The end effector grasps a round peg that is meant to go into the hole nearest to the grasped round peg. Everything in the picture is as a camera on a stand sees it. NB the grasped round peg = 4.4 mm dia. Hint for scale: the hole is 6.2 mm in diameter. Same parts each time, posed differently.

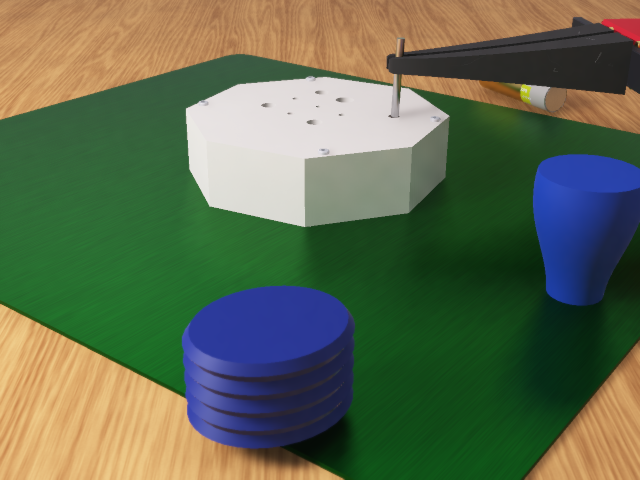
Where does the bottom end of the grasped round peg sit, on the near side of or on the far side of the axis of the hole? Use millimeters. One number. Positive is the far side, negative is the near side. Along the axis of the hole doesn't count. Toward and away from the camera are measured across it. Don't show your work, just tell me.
0.2
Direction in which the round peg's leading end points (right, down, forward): [-0.04, 0.90, 0.43]
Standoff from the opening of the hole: 0.2 mm

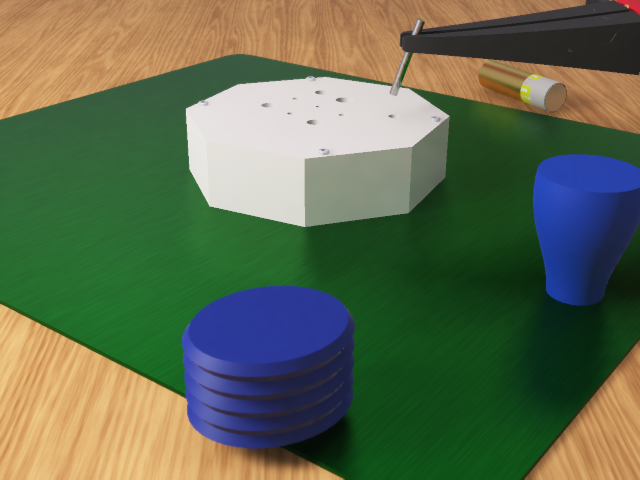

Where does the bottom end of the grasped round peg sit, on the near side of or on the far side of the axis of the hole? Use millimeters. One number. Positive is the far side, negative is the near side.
3.3
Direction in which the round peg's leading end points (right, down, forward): [-0.31, 0.84, 0.45]
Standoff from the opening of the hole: 11.4 mm

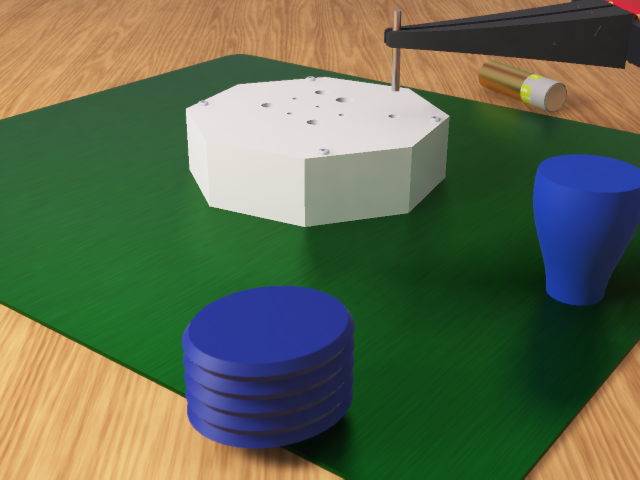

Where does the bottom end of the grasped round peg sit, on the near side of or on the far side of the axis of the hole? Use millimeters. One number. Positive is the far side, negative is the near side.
1.5
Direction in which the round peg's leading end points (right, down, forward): [0.01, 0.92, 0.40]
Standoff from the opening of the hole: 14.0 mm

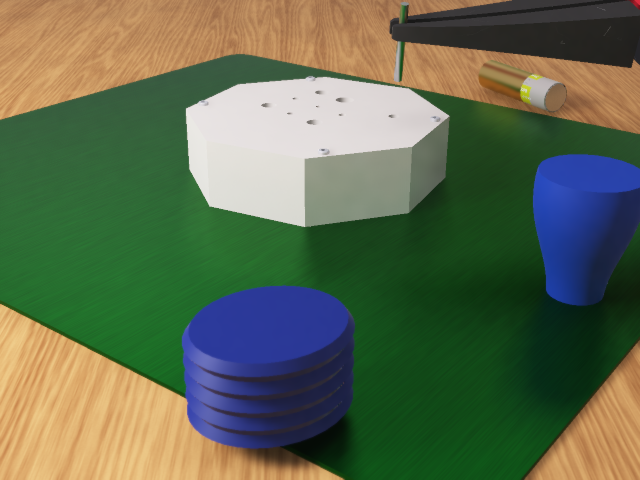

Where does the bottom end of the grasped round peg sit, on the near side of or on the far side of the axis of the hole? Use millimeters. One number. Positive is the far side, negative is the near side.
-0.7
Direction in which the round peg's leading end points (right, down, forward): [-0.03, 0.81, 0.59]
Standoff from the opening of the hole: 20.4 mm

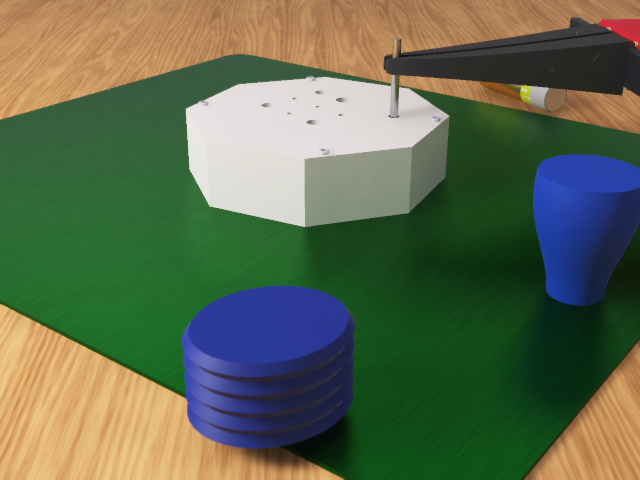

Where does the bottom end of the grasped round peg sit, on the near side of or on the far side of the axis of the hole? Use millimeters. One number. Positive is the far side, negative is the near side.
0.0
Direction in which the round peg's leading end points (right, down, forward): [0.00, 0.90, 0.43]
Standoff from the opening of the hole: 0.2 mm

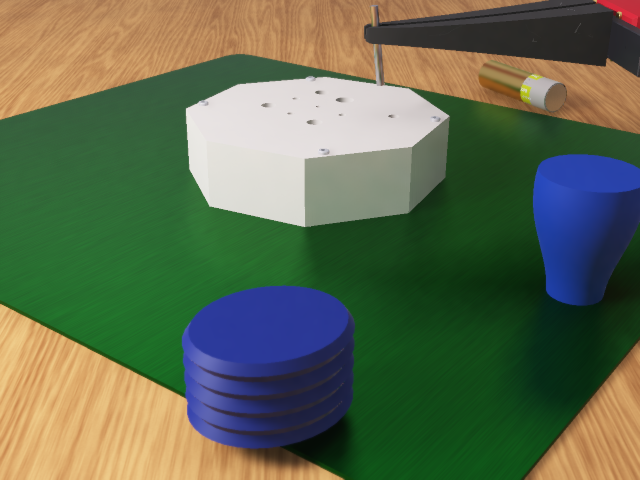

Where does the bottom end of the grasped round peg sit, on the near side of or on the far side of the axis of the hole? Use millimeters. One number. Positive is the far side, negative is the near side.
2.6
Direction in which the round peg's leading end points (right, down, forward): [0.11, 0.90, 0.42]
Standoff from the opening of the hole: 16.6 mm

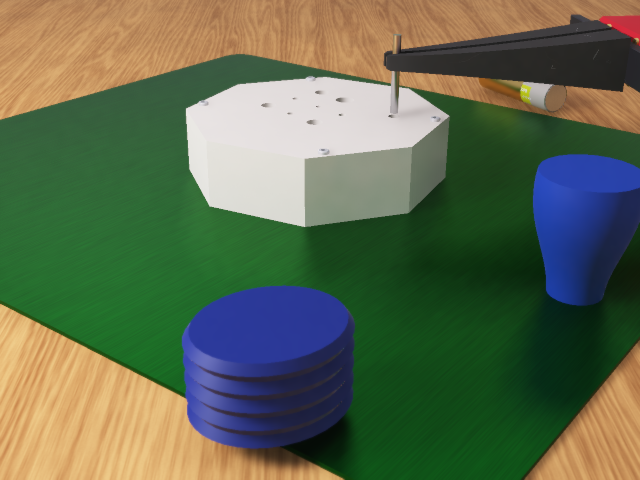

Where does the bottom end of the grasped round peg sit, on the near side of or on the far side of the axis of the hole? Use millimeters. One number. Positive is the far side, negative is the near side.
0.0
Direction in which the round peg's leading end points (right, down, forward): [0.00, 0.90, 0.43]
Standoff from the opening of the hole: 2.1 mm

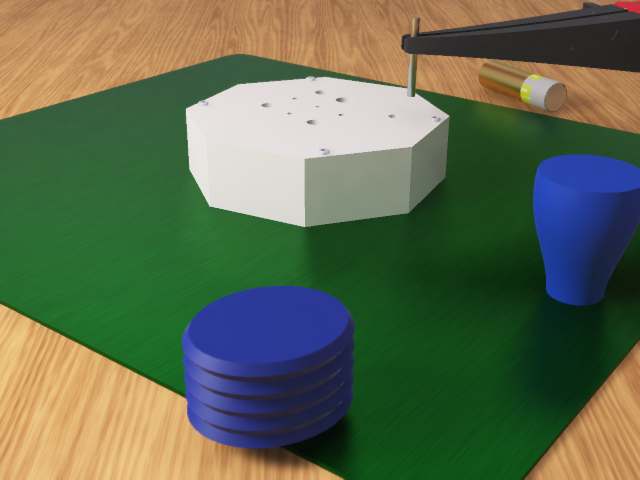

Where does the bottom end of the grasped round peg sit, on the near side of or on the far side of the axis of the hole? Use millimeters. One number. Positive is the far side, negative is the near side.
1.9
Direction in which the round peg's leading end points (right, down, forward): [-0.01, 0.88, 0.47]
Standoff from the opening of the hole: 11.2 mm
